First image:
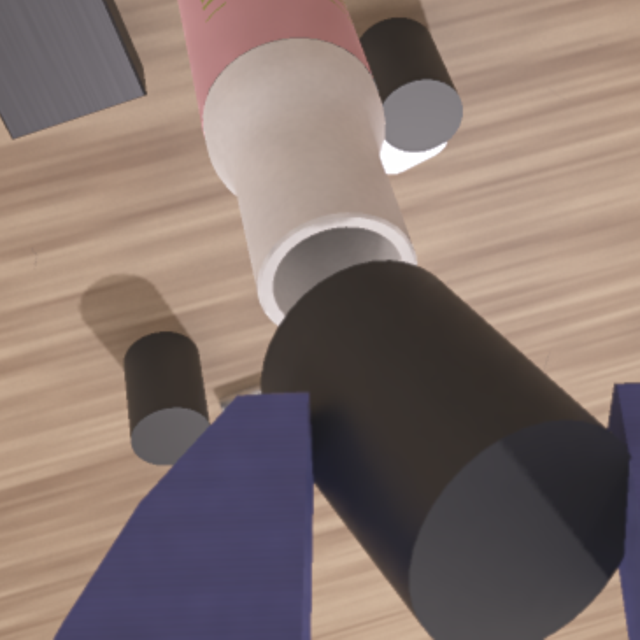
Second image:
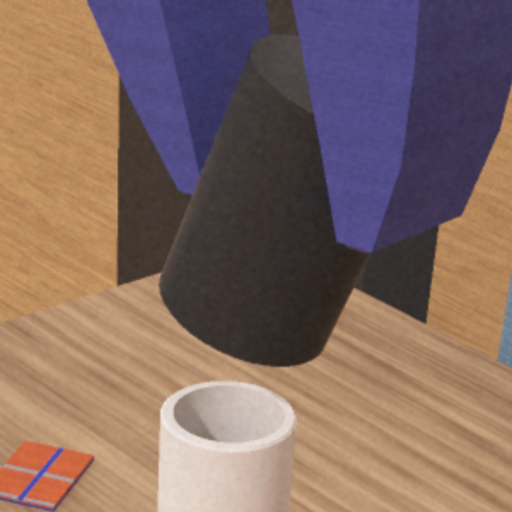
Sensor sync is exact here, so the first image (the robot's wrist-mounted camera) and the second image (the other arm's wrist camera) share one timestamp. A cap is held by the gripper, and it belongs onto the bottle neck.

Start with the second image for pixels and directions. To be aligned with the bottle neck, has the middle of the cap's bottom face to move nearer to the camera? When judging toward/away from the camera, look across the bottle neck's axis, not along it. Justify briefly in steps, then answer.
The second image: leading end at [242, 311], bottle neck at [229, 413]
The first image: leading end at [363, 360], bottle neck at [338, 279]
Let g be the gap along the axis, d the offset away from the second image's camera, and s the offset to the right in the second image
s ≈ 0.9 mm
In the second image it looks 10.6 mm out along the axis: 0.86 g + 0.51 d = 10.6
In the first image it looks 7.0 mm out along the axis: 0.65 g - 0.54 d - 0.53 s = 7.0
Solving: g = 12.0 mm, d = 0.6 mm
So: yes
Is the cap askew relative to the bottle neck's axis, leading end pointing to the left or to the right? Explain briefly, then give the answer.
Leading end at [242, 311]
20 mm back along its center line: [315, 148]
If it were straight, that would be at [253, 127]
The difference has a component of 62.1 px to the right
At about 10.36 px/mm, that's 62.1 / 10.36 = 6.0 mm
Its tail end leans asin(6.0 / 20) = 17° that way, so its leading end points to the left
So: left
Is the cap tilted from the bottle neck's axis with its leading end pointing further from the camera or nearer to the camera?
further
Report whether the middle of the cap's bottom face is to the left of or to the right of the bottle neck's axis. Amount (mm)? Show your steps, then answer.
Leading end at [242, 311], bottle neck at [229, 413]
Gap along the axis ≈ 11.9 mm
Pushed straight on, it lands at [237, 410]
Its miss has a component of 8.0 px to the right
Scale that way ≈ 9.3 px/mm
Offset = 8.0 / 9.3 = 0.9 mm
So: right, 0.9 mm
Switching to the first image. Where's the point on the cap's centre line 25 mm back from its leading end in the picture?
[515, 525]
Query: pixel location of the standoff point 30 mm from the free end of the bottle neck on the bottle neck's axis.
[411, 535]
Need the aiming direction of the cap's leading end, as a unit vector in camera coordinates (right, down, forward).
[-0.48, -0.32, 0.81]
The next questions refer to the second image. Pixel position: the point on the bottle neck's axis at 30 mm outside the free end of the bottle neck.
[243, 147]
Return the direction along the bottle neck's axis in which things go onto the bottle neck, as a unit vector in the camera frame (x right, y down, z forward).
[-0.08, 0.86, 0.50]
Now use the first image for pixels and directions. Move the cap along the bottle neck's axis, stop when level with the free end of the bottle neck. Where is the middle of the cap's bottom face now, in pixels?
[337, 270]
